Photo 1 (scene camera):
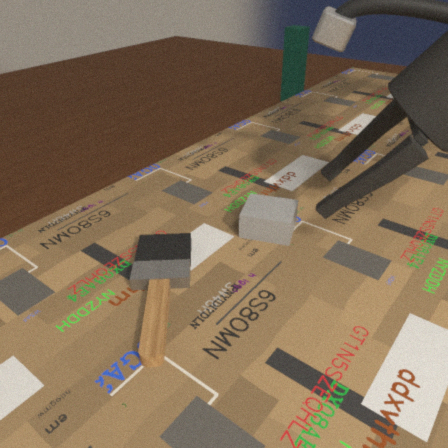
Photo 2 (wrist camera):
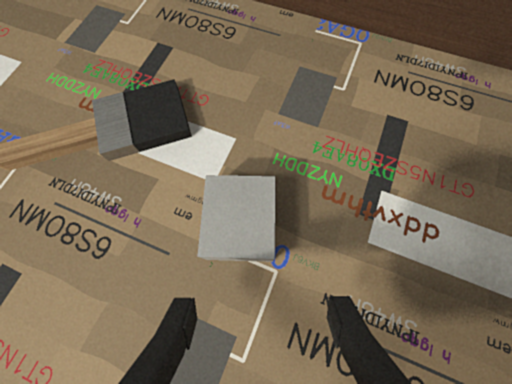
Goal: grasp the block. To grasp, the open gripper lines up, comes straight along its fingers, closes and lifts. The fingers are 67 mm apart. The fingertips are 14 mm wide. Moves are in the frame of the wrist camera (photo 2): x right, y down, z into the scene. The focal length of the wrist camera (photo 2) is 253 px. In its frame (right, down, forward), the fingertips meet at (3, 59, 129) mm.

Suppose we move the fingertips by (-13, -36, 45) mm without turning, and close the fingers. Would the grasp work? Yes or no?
Yes

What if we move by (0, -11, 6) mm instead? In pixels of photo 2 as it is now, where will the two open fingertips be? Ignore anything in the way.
(198, 283) and (324, 282)

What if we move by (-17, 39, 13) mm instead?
(172, 366) and (291, 365)
